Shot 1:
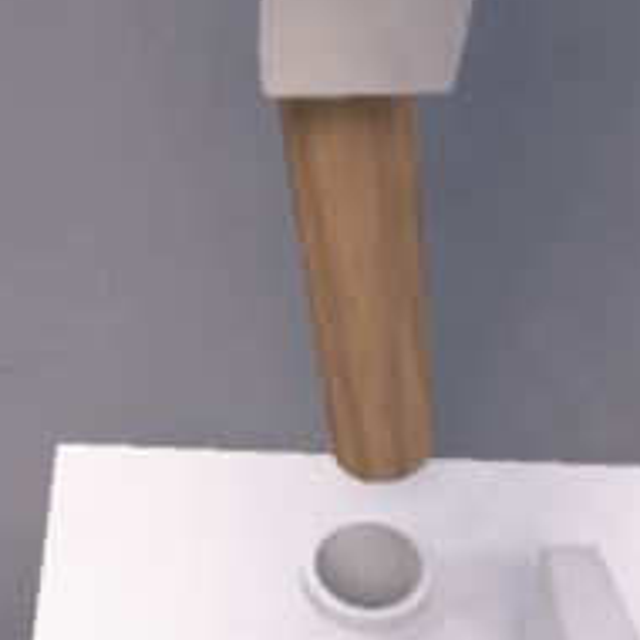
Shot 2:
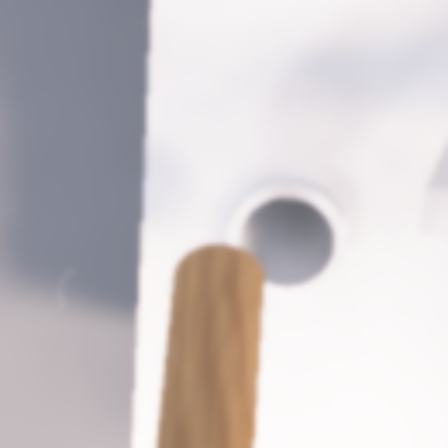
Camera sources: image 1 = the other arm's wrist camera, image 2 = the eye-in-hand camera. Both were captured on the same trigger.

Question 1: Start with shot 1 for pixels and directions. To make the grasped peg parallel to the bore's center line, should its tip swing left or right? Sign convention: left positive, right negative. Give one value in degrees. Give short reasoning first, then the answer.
Tip at (382, 441)
30 mm back along its center line: (358, 211)
If it were straight, that would be at (423, 197)
The difference has a component of 61.1 px left
At about 12.21 px/mm, that's 61.1 / 12.21 = 5.0 mm
Its back end leans asin(5.0 / 30) = 10° that way, so its tip points right
So: 10
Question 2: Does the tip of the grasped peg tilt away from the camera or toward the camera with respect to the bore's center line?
Away
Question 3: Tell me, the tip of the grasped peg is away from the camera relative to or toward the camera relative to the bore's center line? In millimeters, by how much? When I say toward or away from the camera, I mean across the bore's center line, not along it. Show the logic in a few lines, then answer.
Shot 1: tip at (382, 441), bore at (368, 564)
Shot 2: tip at (218, 281), bore at (286, 243)
Let g be the gap along the axis, d the offset away from shot 1's camera, and s the offset to the right in shot 1
s ≈ -0.7 mm
In shot 1 it looks 12.3 mm out along the axis: 0.6 g + 0.8 d = 12.3
In shot 2 it looks -6.9 mm across the axis (right is positive): -0.99 d + 0.15 s = -6.9
Solving: g = 11.3 mm, d = 6.9 mm
So: 6.9 mm away
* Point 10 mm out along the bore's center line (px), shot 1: (379, 504)
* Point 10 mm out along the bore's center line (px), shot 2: (281, 286)
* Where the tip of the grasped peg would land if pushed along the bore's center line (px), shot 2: (227, 233)
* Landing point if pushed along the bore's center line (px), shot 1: (371, 512)
